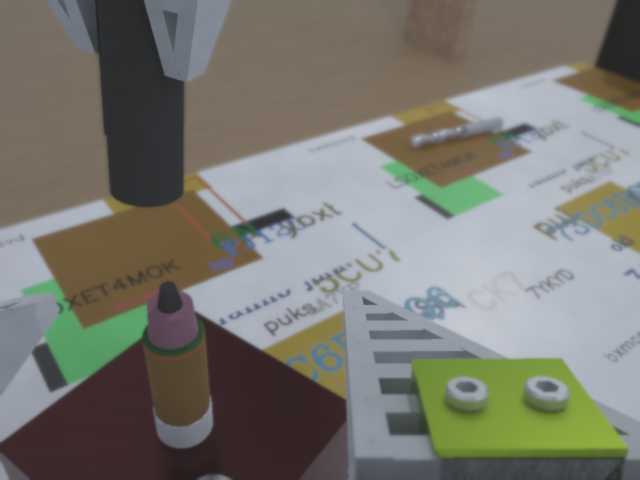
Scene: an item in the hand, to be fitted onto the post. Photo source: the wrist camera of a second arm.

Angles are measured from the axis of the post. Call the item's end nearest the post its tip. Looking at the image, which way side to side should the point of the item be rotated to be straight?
Right
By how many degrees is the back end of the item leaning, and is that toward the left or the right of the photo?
5°, toward the right.
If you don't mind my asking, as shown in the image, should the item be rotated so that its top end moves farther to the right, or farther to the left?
Its top end should move 5° farther to the left.
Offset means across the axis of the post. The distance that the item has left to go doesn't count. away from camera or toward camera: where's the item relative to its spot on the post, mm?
away from camera, 4 mm
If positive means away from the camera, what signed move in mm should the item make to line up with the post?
-4 mm
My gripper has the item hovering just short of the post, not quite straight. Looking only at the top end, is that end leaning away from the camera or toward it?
Away from the camera.
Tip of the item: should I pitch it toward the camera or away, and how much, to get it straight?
Away, 5°
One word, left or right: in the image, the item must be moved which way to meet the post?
right
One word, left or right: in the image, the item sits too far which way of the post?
left
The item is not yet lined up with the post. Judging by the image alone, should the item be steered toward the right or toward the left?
Toward the right
